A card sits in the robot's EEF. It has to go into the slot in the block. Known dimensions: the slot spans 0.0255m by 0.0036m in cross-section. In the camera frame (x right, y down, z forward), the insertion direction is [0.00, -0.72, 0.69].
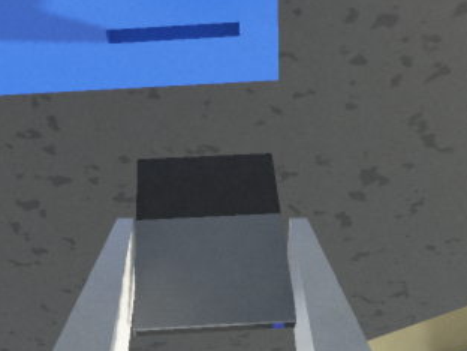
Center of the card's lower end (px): (204, 159)
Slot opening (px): (172, 33)
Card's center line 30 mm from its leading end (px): (214, 316)
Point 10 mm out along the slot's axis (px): (170, 69)
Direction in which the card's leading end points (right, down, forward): [-0.06, -0.71, 0.70]
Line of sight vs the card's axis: 51°
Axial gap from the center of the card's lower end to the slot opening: 22.3 mm
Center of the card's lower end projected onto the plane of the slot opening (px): (205, 71)
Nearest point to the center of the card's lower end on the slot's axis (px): (167, 121)

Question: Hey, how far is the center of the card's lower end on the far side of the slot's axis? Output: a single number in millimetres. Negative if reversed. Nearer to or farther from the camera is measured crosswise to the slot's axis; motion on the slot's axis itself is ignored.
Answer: 10.0

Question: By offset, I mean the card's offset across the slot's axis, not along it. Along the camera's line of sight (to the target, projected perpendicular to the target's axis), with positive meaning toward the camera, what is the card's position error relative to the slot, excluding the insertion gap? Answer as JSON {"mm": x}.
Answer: {"mm": -10.0}

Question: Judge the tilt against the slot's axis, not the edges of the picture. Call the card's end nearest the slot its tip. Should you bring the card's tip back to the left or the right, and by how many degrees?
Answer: The right, 3°

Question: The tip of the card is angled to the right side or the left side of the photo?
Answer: It is angled to the left side.

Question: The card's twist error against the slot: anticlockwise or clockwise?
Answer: The twist error is clockwise.

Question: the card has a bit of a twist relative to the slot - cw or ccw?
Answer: cw

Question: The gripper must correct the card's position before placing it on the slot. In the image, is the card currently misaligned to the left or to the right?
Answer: To the right

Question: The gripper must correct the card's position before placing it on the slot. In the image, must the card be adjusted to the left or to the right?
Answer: To the left

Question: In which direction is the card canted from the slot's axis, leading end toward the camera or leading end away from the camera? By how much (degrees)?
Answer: Away, 1°
